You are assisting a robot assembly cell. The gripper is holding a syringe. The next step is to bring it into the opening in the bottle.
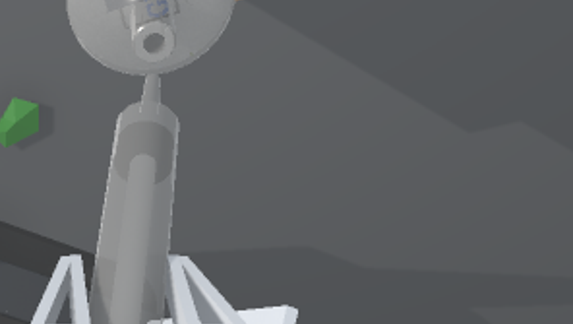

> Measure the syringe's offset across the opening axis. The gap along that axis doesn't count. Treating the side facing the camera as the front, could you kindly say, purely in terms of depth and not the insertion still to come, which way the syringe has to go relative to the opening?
Toward the front
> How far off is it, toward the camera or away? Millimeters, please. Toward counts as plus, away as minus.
-3.7 mm
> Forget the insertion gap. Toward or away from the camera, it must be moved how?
Toward the camera
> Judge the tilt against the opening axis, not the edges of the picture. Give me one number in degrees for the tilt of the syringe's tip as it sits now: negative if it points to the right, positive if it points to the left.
-7°
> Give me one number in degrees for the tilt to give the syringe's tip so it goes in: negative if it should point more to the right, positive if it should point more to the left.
+7°
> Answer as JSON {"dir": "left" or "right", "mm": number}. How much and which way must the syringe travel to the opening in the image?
{"dir": "right", "mm": 0.9}
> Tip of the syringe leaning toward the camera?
Yes
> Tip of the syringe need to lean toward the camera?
No
